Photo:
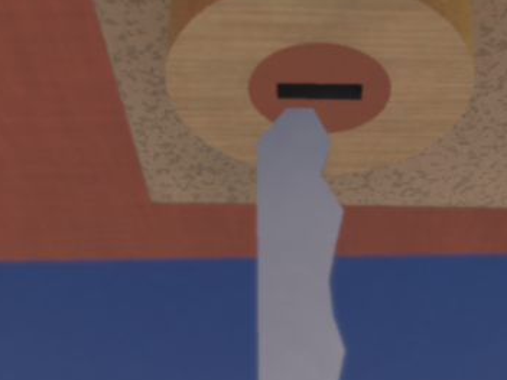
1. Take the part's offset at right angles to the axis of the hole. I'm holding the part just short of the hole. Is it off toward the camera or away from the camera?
It's off toward the camera.
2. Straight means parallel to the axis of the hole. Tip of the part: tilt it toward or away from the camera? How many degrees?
Away, 11°
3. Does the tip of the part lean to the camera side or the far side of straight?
It leans to the camera side, by 11°.
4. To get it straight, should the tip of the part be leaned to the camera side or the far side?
Lean it 11° to the far side.
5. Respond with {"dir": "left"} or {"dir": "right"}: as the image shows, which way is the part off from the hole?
{"dir": "left"}
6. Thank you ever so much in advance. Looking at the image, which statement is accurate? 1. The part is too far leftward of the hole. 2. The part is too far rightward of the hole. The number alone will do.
1
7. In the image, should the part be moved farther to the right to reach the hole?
Yes
